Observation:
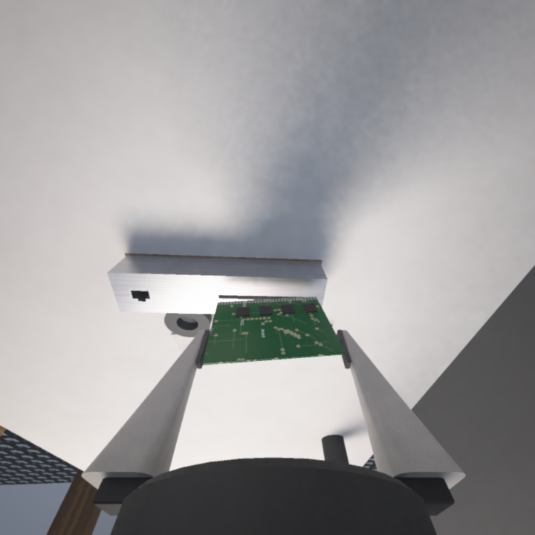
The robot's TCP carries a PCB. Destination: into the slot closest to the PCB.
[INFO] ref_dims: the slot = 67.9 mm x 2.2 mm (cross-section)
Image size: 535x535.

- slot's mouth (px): (266,297)
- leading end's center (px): (267,300)
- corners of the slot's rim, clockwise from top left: (220,295), (312,297), (312,300), (220,298)
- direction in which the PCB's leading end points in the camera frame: [-0.09, -0.39, 0.91]
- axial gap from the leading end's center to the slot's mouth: 8.5 mm
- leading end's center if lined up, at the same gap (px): (266,305)
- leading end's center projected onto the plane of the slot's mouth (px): (267,293)
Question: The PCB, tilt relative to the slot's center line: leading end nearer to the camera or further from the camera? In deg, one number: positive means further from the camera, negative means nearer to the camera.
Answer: 6.3
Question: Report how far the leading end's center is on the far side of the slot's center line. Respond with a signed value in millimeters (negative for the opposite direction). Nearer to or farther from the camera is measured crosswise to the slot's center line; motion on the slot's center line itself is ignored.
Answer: -4.3
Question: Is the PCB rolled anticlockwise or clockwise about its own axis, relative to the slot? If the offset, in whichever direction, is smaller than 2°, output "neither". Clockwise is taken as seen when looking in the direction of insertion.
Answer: anticlockwise
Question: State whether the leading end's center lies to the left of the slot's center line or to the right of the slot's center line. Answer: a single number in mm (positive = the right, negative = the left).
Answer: 0.6
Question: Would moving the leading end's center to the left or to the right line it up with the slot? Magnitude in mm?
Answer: left, 0.6 mm
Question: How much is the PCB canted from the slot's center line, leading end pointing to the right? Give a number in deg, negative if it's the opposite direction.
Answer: -3.3
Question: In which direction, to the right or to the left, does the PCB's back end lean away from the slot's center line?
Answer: right
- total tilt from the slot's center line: 7.1°
